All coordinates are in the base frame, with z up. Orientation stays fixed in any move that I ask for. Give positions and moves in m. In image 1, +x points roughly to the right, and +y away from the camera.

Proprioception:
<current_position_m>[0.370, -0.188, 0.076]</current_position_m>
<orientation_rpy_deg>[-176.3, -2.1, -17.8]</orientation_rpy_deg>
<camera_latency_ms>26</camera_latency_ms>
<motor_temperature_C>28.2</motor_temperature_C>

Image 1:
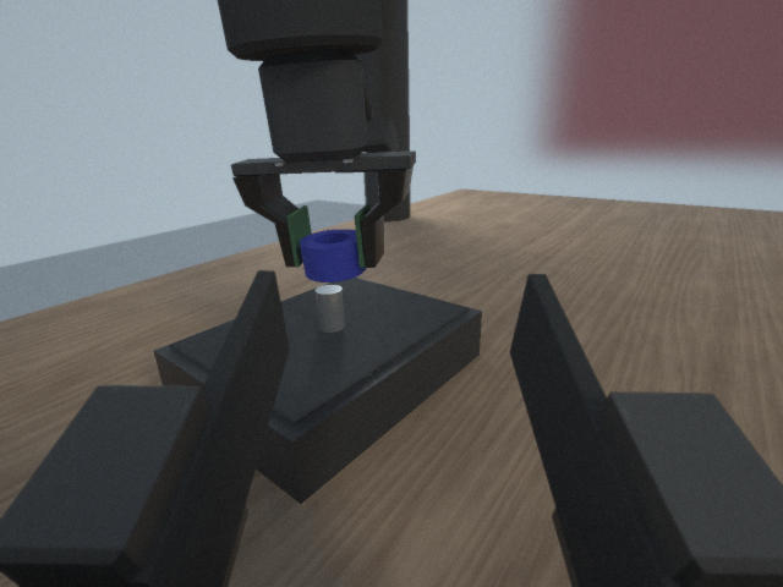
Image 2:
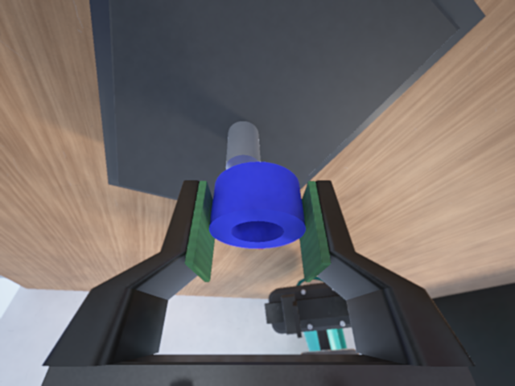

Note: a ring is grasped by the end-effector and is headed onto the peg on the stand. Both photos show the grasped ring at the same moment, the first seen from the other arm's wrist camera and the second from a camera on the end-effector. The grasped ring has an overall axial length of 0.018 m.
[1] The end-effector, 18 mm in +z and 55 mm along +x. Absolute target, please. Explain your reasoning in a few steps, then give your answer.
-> Now at [0.370, -0.188, 0.076]
Move by [0.055, 0.000, 0.018]
x: 0.370 + 0.055 = 0.425
y: -0.188 + 0.000 = -0.188
z: 0.076 + 0.018 = 0.094
=> [0.425, -0.188, 0.094]
